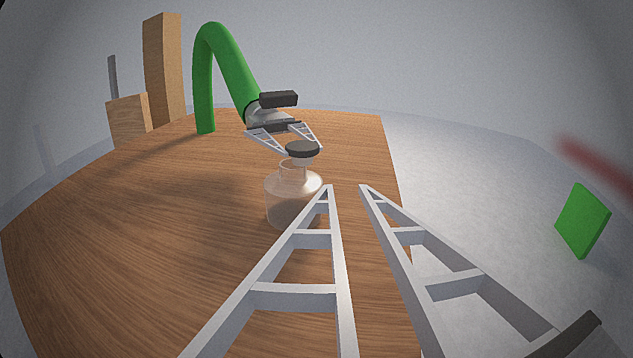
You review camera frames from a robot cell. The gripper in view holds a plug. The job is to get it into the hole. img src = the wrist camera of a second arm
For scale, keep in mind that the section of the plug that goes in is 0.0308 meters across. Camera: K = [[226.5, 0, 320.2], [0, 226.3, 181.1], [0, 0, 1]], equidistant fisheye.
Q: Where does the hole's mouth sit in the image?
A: (292, 163)
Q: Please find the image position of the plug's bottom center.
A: (302, 162)
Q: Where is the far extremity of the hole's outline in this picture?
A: (292, 158)
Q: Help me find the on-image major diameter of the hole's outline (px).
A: 23 px
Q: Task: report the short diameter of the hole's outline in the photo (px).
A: 10 px
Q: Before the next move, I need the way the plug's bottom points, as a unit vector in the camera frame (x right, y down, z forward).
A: [-0.03, 0.87, 0.49]
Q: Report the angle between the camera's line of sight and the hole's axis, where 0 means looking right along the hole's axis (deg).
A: 65.5 degrees
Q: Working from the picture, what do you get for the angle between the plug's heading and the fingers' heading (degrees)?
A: 88.3 degrees
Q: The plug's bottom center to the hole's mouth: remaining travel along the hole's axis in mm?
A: 4.2 mm
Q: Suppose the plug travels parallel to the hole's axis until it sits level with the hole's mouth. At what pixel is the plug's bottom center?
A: (302, 165)
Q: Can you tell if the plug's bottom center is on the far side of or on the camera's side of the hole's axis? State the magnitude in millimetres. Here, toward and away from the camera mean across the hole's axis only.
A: Unclear from this view: somewhere between 15.0 mm to the camera's side and 1.0 mm to the camera's side. I'd look again from closer, or from another side.
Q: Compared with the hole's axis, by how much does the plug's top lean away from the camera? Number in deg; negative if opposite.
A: 0.0
